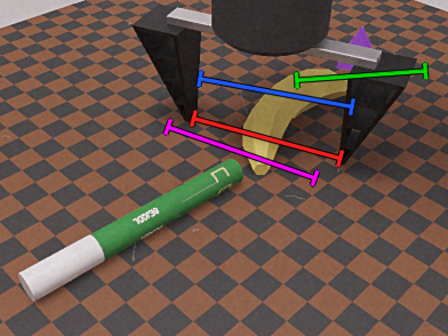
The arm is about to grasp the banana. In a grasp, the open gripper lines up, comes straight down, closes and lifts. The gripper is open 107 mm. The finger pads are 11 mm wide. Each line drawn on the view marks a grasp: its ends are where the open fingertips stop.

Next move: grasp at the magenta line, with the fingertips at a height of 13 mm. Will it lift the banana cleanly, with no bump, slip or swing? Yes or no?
No
